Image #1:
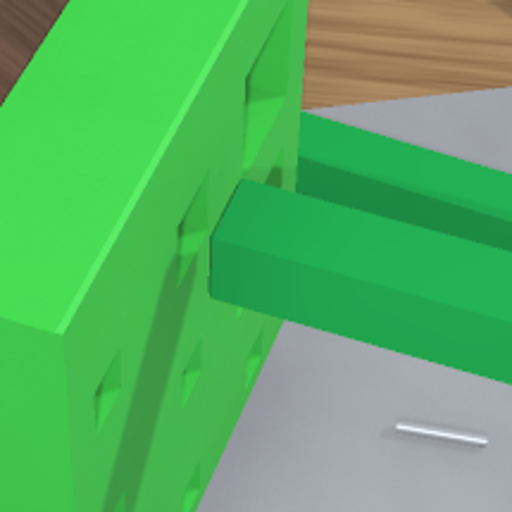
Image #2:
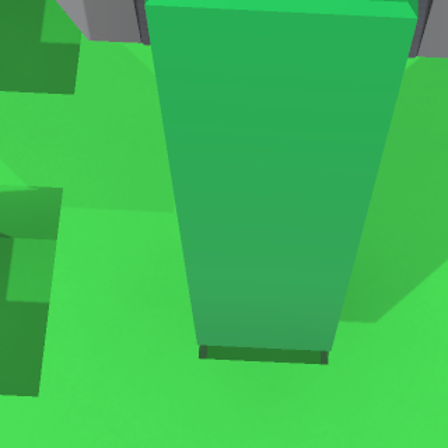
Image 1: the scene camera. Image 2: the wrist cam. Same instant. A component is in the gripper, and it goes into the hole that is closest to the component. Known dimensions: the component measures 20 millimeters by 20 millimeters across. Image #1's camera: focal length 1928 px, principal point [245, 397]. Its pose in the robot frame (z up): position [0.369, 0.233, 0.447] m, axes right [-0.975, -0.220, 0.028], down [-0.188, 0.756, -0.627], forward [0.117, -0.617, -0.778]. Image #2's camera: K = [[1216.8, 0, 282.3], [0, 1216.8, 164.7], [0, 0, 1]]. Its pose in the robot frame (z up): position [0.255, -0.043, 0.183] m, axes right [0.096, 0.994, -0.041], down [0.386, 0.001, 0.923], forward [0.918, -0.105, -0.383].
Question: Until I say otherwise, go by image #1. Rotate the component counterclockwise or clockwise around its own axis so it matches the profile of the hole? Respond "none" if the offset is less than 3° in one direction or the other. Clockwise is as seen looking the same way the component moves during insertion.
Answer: none
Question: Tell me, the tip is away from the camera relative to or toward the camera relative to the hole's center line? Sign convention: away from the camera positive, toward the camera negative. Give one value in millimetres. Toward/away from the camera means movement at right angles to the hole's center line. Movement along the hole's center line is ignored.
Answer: 0.0
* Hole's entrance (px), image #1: [193, 229]
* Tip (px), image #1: [223, 237]
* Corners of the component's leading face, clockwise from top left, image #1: [237, 182], [235, 238], [208, 292], [209, 237]
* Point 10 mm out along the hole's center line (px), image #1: [234, 240]
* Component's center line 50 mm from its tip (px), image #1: [433, 296]
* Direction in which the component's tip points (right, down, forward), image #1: [-0.94, -0.28, 0.19]
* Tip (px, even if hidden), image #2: [267, 285]
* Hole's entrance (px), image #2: [266, 298]
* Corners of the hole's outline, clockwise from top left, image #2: [206, 235], [331, 241], [328, 364], [198, 358]
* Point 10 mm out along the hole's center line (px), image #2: [267, 280]
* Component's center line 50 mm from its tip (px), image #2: [273, 158]
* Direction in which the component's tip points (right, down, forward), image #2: [-0.03, 0.38, 0.92]
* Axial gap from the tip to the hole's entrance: 7.3 mm
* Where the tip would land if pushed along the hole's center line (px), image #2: [266, 298]
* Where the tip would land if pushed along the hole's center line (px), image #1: [193, 229]
